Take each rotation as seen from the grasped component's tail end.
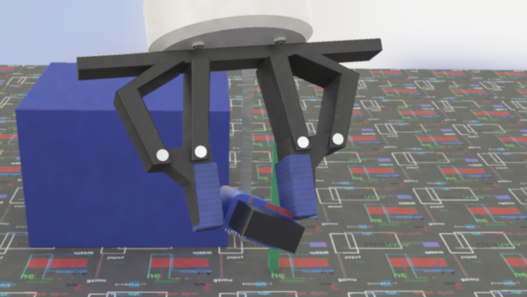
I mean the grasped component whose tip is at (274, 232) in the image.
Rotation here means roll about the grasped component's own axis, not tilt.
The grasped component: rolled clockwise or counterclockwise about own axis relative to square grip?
counterclockwise
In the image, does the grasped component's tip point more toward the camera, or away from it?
toward
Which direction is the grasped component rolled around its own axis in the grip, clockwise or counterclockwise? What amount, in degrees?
26 degrees counterclockwise
